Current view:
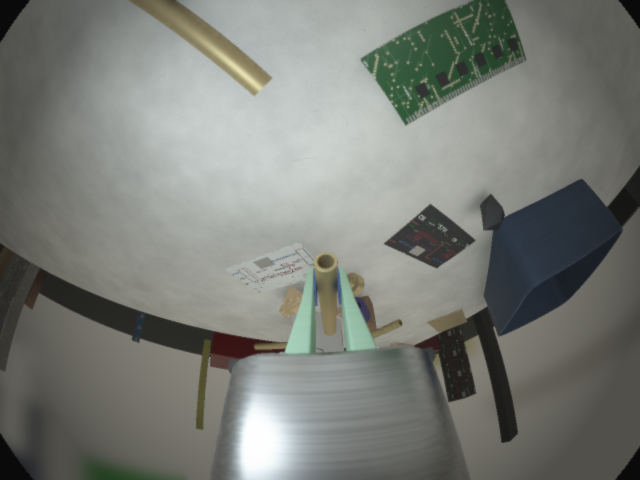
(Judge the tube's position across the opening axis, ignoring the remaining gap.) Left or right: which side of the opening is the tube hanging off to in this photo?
left
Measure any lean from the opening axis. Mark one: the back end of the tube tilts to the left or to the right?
right
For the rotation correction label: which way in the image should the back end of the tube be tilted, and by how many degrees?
Left, 19°
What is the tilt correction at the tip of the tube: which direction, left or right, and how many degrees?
Right, 19°
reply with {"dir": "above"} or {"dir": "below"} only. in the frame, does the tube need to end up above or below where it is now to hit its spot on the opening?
{"dir": "above"}
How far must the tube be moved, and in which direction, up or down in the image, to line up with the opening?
26.7 mm up
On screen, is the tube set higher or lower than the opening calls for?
lower
